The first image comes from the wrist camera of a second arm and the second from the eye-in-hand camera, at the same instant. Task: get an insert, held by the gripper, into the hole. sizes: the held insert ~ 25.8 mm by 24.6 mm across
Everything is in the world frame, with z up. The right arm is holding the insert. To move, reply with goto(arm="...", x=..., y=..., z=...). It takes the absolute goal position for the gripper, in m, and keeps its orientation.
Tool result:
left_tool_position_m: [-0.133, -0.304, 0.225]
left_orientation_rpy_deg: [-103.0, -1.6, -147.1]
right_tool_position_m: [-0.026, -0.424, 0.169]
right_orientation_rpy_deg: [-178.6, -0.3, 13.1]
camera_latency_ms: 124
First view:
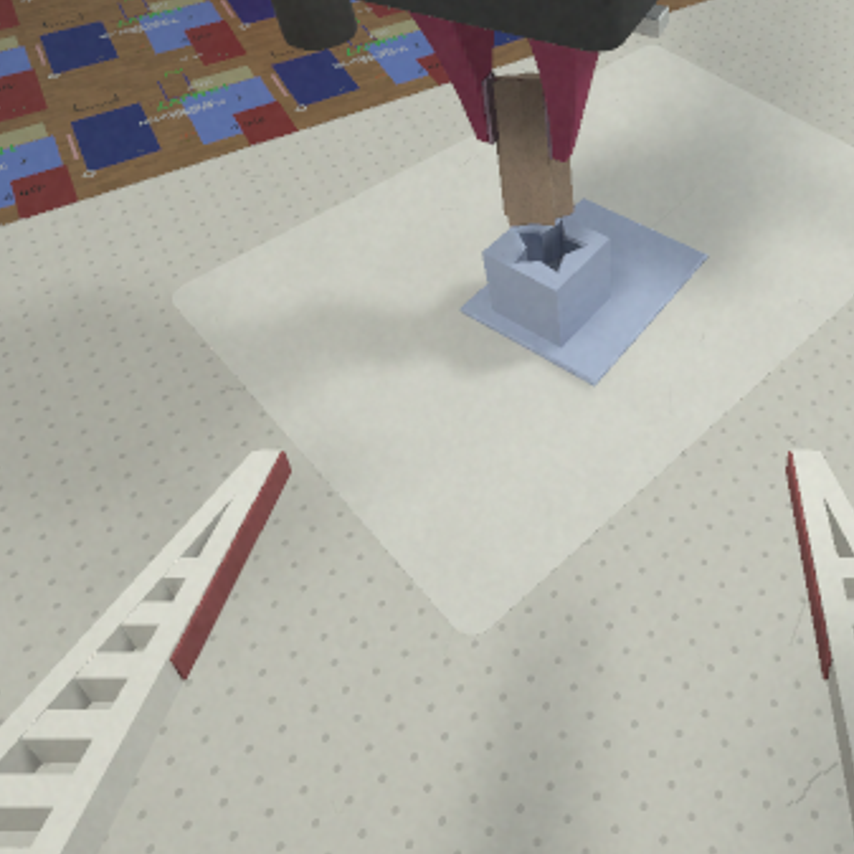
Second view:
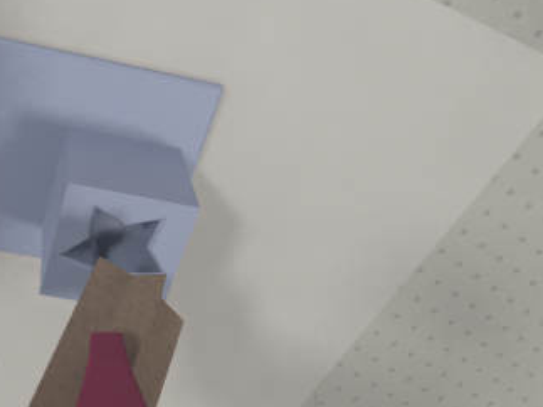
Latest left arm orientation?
[-103.0, -1.6, -147.1]
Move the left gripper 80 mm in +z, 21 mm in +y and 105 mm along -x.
goto(arm="left", x=-0.238, y=-0.283, z=0.305)
